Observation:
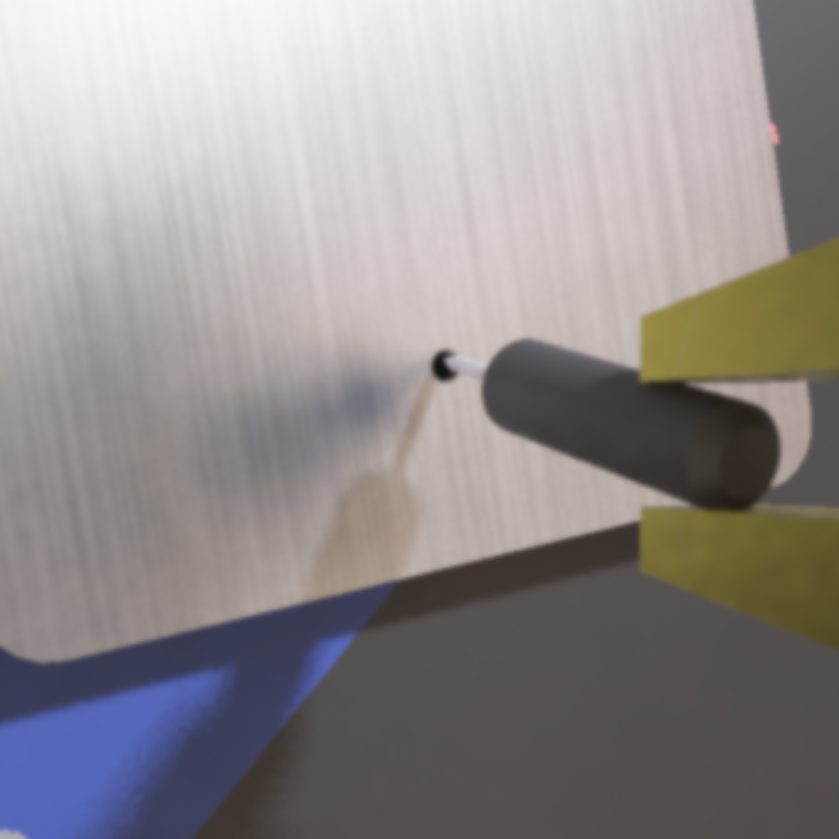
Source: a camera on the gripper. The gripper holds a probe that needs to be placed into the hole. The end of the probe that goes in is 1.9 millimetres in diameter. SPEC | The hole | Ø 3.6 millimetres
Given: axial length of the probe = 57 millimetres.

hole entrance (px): [446, 366]
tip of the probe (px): [445, 359]
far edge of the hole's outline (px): [459, 364]
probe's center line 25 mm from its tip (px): [557, 398]
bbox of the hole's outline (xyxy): [433, 350, 459, 381]
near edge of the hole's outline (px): [433, 367]
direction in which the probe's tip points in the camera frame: [-0.46, -0.21, 0.86]
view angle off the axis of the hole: 28 degrees
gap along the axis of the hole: 0.0014 m
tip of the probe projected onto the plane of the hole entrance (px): [439, 360]

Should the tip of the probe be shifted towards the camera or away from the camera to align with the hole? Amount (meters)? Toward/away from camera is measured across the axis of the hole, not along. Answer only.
0.0008 m away

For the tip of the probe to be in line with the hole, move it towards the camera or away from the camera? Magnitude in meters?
0.0008 m away

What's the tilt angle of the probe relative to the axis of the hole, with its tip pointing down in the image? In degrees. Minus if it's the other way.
-12

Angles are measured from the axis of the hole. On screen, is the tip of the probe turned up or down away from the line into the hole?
up

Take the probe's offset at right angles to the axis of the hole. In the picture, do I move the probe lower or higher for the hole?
Move it lower in the picture.

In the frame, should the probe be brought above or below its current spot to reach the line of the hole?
Below
